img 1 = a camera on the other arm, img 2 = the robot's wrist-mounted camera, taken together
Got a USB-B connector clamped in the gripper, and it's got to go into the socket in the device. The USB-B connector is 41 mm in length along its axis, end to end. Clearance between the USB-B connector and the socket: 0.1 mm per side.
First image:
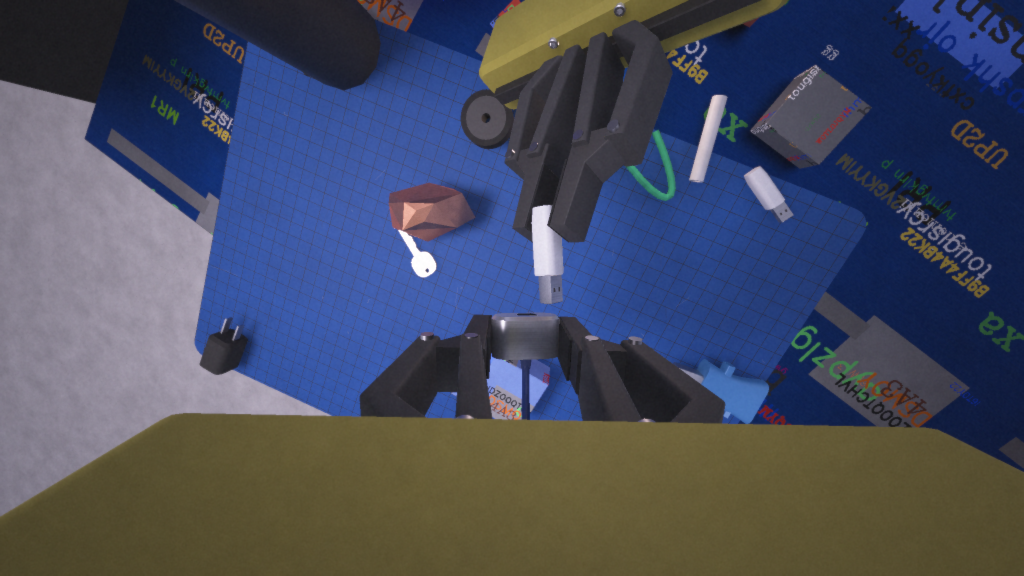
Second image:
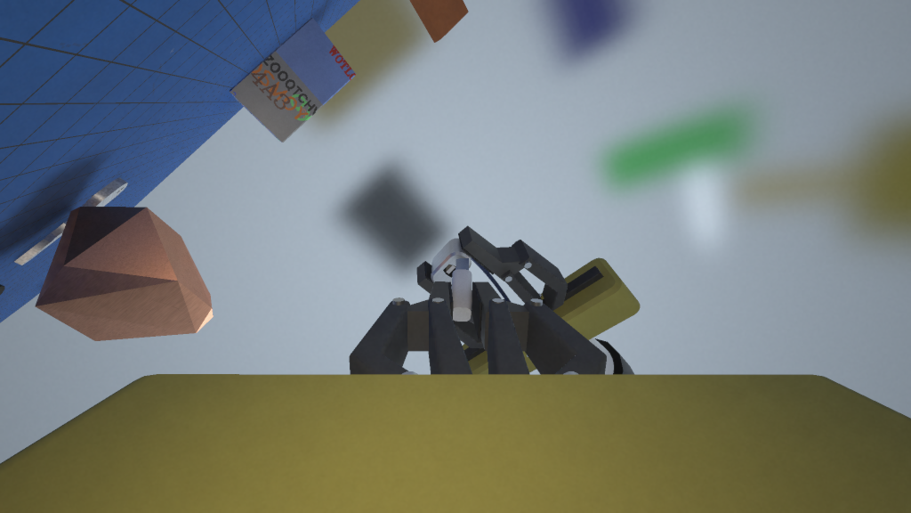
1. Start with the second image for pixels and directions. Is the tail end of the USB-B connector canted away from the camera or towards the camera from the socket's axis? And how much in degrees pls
3° away
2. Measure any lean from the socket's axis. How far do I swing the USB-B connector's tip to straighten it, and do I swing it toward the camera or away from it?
3°, away from the camera
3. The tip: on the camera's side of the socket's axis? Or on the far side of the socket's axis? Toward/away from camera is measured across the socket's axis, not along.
camera's side
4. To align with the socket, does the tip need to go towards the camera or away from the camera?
away
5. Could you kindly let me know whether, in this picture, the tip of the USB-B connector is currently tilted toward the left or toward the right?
The tip is tilted toward the right.
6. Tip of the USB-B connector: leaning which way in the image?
Right
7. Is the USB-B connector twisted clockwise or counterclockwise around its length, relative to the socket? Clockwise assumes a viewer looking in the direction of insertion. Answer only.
counterclockwise
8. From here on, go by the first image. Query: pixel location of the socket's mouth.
x=526, y=314
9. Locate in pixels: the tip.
x=550, y=302
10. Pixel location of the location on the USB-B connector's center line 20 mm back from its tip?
x=548, y=256
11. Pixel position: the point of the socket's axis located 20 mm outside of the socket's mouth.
x=526, y=267
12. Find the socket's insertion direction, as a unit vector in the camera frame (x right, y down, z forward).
[-0.01, 1.00, 0.08]
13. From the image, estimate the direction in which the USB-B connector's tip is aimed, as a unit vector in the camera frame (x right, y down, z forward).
[0.06, 0.99, 0.09]
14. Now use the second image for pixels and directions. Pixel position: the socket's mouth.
x=450, y=270
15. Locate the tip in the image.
x=462, y=263
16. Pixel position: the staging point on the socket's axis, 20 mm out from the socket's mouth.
x=451, y=291
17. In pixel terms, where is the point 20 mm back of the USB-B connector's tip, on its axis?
x=461, y=286
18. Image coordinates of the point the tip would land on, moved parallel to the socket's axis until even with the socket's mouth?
x=461, y=258
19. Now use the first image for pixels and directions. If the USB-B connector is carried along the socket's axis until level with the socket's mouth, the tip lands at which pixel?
x=550, y=314
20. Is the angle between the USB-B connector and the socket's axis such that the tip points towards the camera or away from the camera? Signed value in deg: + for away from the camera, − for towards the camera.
+1
